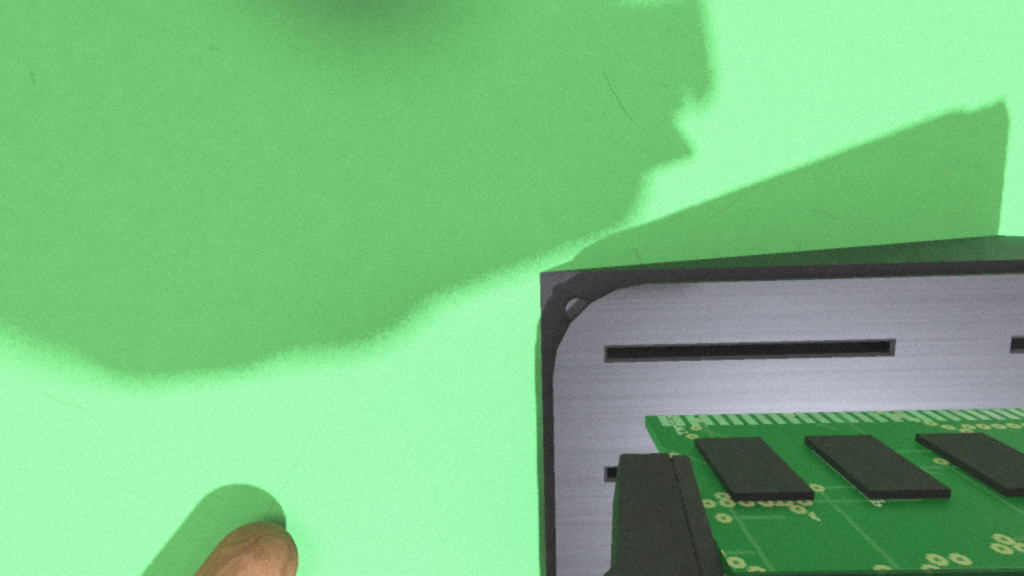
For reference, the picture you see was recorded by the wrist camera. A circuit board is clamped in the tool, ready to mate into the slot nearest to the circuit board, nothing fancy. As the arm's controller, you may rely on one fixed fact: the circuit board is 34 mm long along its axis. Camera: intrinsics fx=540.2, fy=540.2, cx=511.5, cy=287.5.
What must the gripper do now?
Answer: It's lined up and straight, so guide it straight in.

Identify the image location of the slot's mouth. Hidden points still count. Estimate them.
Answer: [748, 350]

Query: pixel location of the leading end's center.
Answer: [844, 416]

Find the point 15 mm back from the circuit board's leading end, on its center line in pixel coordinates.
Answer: [918, 466]

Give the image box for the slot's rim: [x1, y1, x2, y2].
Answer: [607, 341, 892, 359]

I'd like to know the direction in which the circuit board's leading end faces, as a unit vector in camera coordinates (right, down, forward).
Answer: [0.02, -0.16, 0.99]

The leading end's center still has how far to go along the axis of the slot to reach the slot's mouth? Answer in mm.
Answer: 35 mm

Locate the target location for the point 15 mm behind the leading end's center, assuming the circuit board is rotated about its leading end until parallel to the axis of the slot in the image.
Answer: [919, 466]

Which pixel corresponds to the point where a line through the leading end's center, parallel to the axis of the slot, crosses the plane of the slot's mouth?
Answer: [747, 350]
